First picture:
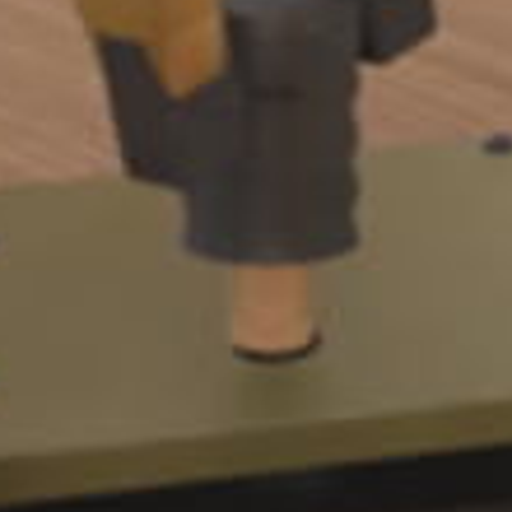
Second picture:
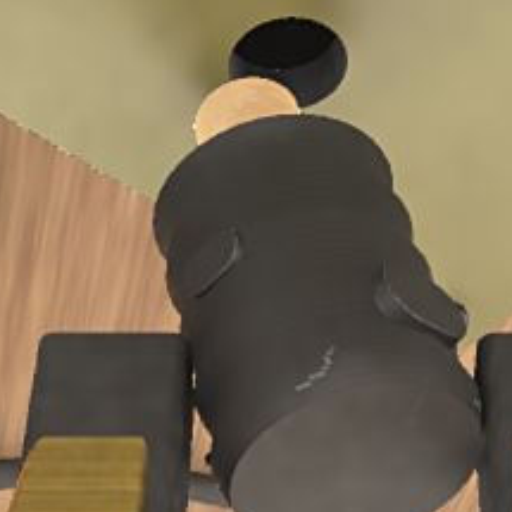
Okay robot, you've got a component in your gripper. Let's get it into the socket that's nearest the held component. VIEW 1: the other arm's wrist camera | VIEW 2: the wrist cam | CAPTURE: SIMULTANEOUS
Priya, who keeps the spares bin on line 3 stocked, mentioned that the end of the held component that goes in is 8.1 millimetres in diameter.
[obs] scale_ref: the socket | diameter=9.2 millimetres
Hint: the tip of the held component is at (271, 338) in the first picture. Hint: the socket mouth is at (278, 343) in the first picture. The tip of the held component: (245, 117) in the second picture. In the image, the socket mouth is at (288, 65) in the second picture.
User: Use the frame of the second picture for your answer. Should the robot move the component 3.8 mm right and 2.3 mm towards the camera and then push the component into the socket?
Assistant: No. Tilt the component's back end 7.4° left, pivoting on its tip. Then make that move, and push it straight in.
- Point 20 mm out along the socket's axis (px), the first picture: (259, 161)
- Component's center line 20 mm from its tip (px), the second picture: (305, 304)
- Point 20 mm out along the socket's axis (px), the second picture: (315, 251)
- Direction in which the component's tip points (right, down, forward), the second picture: [-0.24, -0.71, 0.66]
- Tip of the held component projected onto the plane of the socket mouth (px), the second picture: (242, 94)
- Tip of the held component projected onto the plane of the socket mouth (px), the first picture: (273, 362)
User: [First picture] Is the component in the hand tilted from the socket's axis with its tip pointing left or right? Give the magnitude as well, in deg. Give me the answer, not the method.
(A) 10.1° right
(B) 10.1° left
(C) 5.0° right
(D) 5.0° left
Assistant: D
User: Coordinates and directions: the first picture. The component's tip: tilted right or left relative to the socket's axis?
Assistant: Left
